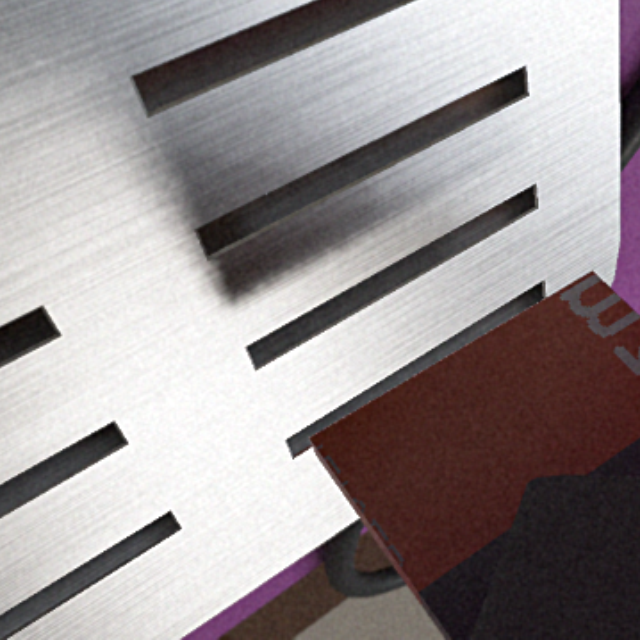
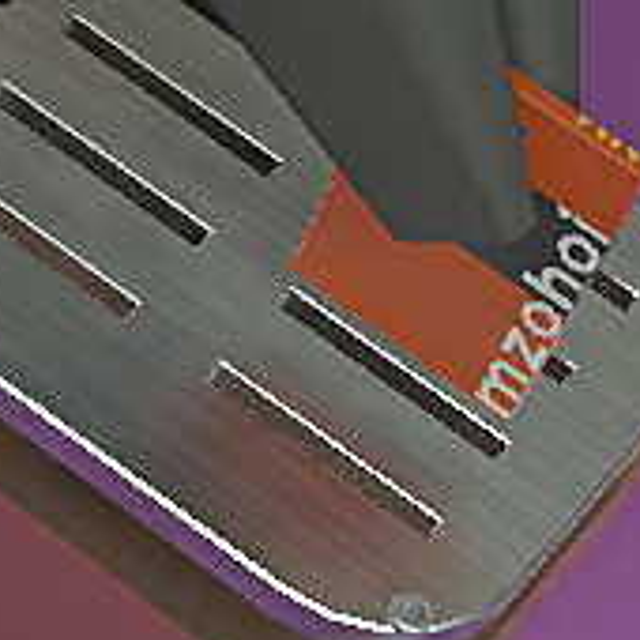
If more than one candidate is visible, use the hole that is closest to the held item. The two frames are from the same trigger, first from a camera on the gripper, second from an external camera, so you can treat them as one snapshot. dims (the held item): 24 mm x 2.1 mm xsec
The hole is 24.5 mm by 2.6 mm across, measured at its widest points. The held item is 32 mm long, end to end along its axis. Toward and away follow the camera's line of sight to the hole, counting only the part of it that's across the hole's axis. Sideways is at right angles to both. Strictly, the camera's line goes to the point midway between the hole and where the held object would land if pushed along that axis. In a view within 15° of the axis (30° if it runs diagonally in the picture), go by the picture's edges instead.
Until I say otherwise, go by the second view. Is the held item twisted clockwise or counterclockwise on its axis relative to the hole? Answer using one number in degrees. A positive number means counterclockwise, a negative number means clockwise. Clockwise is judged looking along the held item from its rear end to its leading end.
-1
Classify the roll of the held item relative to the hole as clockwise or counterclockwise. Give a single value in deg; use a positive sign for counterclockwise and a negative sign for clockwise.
-1
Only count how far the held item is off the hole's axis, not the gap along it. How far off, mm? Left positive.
0.7 mm
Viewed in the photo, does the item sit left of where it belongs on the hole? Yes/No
Yes
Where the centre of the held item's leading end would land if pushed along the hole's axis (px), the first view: (407, 295)
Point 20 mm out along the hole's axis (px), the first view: (567, 451)
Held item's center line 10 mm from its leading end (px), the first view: (540, 446)
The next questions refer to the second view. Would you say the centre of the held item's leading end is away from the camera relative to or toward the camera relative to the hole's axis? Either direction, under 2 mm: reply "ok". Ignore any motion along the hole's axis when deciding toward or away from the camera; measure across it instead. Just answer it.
Toward
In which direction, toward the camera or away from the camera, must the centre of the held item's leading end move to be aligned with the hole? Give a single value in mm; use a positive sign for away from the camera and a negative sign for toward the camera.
2.6
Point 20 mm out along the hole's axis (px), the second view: (467, 233)
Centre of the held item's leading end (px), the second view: (402, 339)
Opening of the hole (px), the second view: (392, 372)
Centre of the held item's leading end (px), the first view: (461, 355)
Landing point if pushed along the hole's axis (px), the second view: (375, 388)
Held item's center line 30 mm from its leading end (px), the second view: (522, 106)
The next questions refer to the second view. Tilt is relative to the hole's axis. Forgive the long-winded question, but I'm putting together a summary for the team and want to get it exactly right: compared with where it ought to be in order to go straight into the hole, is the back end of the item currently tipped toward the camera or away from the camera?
Away
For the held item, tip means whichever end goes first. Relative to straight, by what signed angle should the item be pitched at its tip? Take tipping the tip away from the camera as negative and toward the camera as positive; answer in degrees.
-2°
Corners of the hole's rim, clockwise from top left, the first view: (247, 347), (534, 185), (536, 207), (256, 368)
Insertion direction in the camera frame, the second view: [-0.15, 0.47, 0.87]
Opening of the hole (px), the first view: (403, 271)
